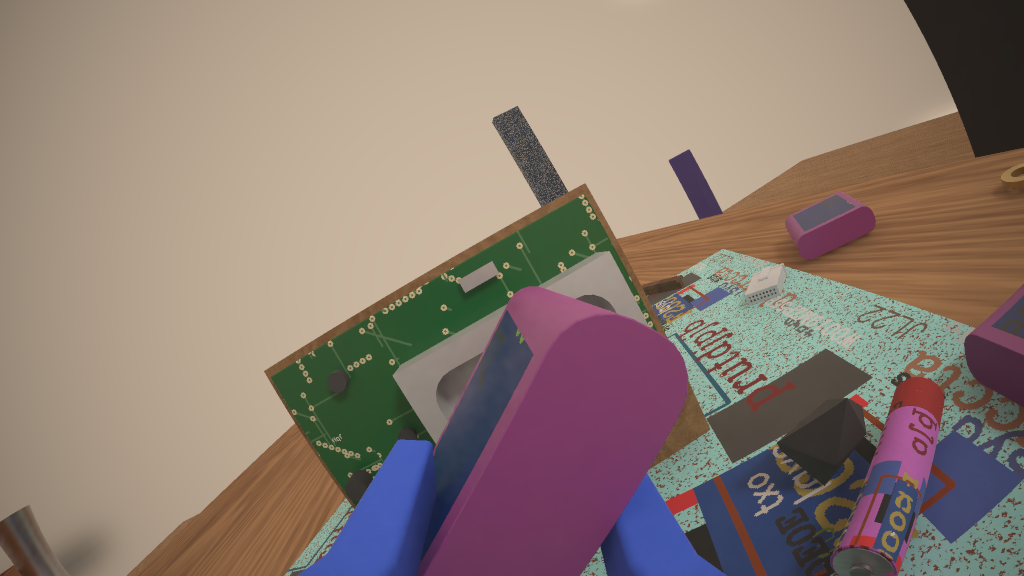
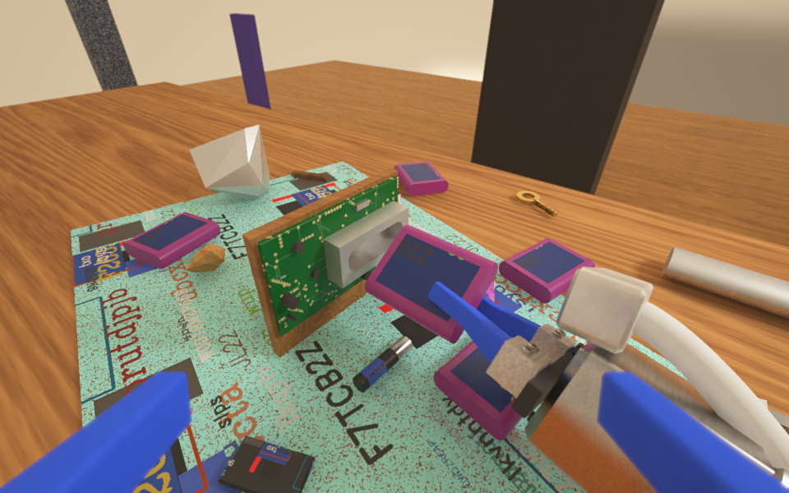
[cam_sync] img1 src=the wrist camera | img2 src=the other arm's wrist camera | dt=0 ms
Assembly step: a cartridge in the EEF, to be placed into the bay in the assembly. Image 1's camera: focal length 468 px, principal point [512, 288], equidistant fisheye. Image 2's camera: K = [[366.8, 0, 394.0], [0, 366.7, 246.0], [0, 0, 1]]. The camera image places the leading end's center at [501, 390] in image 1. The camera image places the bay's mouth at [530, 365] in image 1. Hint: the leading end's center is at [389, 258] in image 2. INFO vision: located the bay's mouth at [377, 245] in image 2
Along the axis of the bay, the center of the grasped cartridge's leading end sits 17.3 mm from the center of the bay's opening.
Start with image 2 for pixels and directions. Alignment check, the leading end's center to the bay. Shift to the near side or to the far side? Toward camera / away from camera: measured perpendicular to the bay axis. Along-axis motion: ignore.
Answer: Far side
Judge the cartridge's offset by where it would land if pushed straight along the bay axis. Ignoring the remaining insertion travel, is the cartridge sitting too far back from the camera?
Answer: No.
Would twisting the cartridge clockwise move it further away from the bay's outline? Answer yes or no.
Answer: No
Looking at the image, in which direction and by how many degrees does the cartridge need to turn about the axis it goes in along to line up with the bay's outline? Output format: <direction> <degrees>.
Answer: clockwise 33
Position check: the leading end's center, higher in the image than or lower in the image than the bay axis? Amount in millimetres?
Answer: 3.9 mm lower
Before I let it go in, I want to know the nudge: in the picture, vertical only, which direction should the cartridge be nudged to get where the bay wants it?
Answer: Up
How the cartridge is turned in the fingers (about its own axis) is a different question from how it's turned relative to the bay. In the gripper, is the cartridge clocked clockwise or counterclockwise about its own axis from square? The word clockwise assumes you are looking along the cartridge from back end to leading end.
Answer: Clockwise
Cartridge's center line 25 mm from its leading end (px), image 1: [507, 428]
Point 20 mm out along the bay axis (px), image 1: [540, 384]
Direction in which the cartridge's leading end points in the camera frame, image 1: [-0.06, -0.04, 1.00]
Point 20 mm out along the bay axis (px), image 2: [400, 257]
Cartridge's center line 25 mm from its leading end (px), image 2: [421, 275]
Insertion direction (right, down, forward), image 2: [-0.76, -0.38, 0.52]
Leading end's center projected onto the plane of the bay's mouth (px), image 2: [368, 248]
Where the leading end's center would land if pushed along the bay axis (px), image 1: [498, 373]
